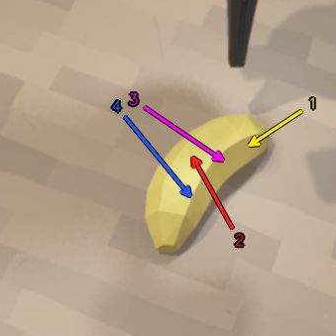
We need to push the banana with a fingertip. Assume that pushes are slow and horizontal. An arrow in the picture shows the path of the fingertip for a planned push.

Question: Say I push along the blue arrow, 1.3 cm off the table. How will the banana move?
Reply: It slides, and turns counterclockwise by about 35° (seen from above).

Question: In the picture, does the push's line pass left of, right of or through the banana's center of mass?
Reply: Left of it

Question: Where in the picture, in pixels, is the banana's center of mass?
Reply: (202, 169)

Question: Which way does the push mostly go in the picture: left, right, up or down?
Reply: down
